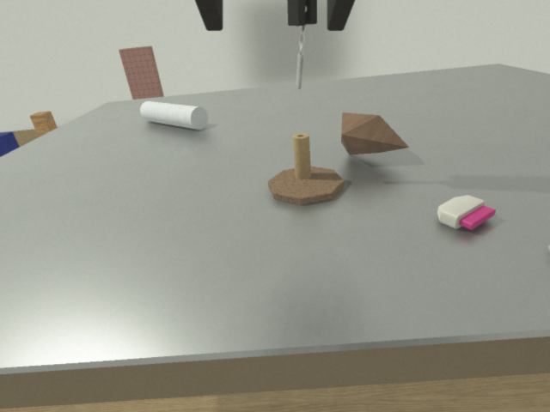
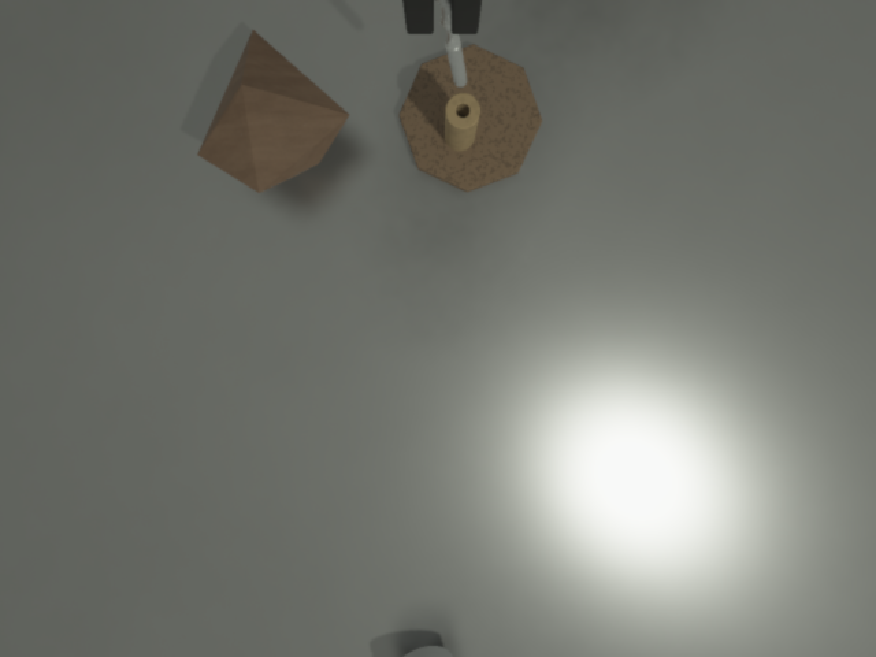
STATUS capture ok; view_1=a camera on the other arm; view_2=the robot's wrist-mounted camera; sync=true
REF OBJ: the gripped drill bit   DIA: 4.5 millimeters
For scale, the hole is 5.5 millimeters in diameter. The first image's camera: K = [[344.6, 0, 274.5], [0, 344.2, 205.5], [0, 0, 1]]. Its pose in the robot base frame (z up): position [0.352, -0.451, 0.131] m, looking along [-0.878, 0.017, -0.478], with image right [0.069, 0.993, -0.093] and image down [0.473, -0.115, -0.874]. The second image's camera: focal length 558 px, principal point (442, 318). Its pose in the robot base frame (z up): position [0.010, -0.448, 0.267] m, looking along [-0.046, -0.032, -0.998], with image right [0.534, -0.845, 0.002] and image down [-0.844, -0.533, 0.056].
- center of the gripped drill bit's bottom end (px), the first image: (298, 88)
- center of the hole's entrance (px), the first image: (300, 135)
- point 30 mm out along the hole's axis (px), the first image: (298, 98)
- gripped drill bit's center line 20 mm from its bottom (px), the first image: (300, 61)
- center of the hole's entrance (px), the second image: (462, 110)
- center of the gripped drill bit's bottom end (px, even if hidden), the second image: (460, 80)
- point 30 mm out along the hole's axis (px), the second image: (466, 82)
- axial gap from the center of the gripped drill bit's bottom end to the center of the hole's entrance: 37 mm
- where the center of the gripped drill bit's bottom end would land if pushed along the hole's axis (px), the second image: (457, 115)
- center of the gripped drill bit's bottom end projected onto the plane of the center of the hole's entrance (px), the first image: (301, 134)
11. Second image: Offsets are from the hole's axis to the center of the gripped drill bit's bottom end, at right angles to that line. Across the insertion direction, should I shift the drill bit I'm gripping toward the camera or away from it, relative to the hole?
I should shift it away from the camera.
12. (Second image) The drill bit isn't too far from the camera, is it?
No, it isn't.
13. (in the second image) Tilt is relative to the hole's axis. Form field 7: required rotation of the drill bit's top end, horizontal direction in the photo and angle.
Right, 7°
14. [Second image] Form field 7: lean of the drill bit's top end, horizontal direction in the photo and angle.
Left, 7°
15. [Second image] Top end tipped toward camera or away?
away
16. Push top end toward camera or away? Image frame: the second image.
toward
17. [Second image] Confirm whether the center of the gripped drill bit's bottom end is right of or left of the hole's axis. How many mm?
2 mm left
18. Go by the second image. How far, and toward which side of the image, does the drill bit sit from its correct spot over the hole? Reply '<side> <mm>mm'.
left 2mm
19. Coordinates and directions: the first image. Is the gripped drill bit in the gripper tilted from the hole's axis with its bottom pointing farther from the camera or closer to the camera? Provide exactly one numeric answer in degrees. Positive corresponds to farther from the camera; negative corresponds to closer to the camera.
-2
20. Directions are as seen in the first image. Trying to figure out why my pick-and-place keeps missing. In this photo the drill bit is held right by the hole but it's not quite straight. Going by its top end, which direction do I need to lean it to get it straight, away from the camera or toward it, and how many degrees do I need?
Toward the camera, 2°
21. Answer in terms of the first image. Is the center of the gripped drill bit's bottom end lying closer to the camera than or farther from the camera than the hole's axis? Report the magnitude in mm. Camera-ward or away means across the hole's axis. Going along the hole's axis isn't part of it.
3 mm farther
